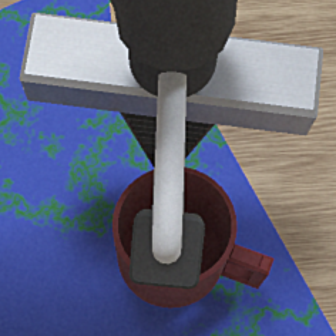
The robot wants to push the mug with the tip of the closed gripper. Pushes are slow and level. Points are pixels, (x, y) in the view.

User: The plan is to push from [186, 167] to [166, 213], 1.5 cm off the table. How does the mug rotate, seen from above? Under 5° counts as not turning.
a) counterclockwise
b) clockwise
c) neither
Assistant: a

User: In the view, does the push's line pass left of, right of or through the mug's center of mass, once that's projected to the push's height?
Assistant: Left of it

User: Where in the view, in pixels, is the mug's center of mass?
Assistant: [180, 246]

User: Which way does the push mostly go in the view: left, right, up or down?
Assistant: down
